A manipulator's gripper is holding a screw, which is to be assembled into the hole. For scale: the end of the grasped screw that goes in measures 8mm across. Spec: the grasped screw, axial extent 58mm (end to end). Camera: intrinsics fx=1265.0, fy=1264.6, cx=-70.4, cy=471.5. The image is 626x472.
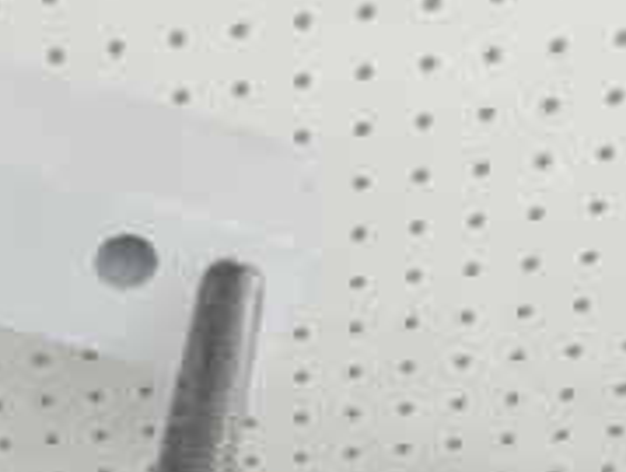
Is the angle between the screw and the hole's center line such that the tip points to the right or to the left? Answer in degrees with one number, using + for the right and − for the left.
11

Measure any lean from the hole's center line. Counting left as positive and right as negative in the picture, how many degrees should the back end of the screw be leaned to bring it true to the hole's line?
-11°

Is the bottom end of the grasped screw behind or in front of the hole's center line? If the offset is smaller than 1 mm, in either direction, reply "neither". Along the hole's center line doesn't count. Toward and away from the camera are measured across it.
in front

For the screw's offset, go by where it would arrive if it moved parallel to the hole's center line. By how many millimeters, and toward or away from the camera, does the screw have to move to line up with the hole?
4.8 mm away from the camera.

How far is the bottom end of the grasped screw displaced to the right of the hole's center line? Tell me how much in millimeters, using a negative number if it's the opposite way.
13.3

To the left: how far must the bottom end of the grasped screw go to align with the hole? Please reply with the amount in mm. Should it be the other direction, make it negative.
13.3

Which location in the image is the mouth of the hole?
[125, 262]

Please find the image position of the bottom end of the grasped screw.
[232, 283]

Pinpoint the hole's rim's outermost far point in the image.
[130, 288]

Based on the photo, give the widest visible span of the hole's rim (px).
63 px

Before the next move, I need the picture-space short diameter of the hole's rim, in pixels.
54 px

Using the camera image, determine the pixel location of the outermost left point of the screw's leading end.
[201, 285]

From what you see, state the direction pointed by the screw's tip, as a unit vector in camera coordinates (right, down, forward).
[0.28, -0.61, 0.74]

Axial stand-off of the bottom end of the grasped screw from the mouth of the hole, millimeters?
18.4 mm

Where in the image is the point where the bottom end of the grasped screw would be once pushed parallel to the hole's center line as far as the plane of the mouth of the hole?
[218, 215]

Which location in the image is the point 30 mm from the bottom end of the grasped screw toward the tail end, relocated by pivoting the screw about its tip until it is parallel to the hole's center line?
[261, 425]
